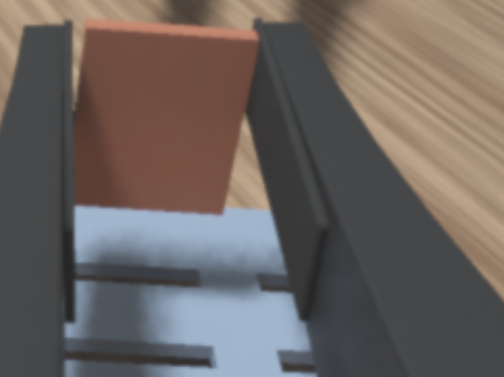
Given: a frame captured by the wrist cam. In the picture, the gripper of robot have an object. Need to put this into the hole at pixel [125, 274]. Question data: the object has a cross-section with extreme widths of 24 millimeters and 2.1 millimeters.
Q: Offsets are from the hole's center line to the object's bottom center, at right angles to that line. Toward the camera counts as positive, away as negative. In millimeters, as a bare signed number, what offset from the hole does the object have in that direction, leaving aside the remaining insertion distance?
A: 5.0
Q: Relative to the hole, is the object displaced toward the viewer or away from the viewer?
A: Toward the viewer
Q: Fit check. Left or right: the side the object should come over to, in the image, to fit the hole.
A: Left
